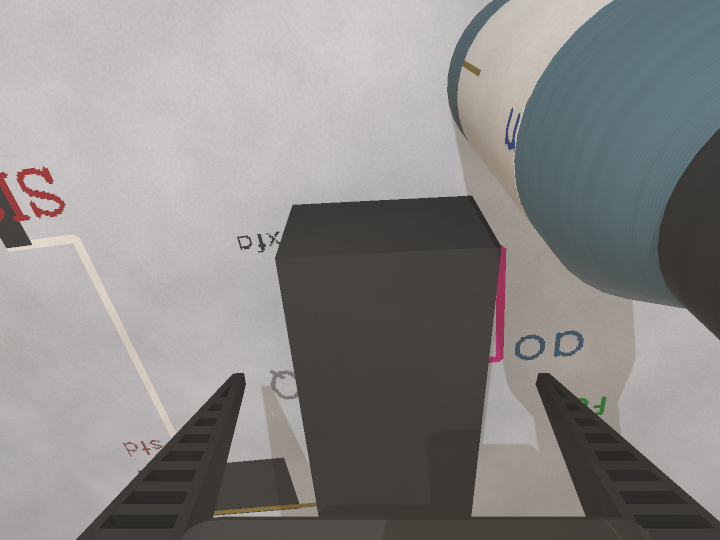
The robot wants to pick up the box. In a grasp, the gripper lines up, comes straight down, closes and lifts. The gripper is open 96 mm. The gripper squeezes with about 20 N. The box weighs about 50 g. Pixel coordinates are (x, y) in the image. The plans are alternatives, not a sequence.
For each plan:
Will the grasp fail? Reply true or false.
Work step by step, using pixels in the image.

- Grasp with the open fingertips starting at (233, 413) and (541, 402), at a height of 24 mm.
Way in: clear.
The fingers overlap it by 8 mm from their tips.
Width at the pads: 52 mm
Once gripped, the pads press on it head-on.
Weight: about 50 g
Center of mass: (389, 387), 1 mm horizontally from the middle of where it's gripped
The pads can hold that.
Answer: false

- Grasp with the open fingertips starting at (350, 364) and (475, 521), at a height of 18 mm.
Way in: a finger hits the box at (350, 386).
Answer: true

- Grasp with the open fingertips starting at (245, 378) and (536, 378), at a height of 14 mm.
Way in: clear.
The fingers overlap it by 19 mm from their tips.
Width at the pads: 52 mm
Once gripped, the pads press on it head-on.
Weight: about 50 g
Center of mass: (389, 387), 2 mm horizontally from the middle of where it's gripped
The pads can hold that.
Answer: false

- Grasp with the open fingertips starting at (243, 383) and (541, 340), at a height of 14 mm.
Way in: clear.
The fingers overlap it by 18 mm from their tips.
Width at the pads: 53 mm
Once gripped, the pads press on it about 5° from head-on.
Weight: about 50 g
Center of mass: (389, 387), 9 mm horizontally from the middle of where it's gripped
The pads can hold that.
Answer: false

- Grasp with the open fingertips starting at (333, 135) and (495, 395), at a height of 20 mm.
Way in: clear.
The fingers overlap it by 13 mm from their tips.
They meet a corner or a slope.
That's too steep for friction to hold.
Answer: true

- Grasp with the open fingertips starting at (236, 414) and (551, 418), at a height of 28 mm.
Way in: clear.
The fingers overlap it by 5 mm from their tips.
Width at the pads: 52 mm
Once gripped, the pads press on it head-on.
Weight: about 50 g
Center of mass: (389, 387), 1 mm horizontally from the middle of where it's gripped
The pads can hold that.
Answer: false
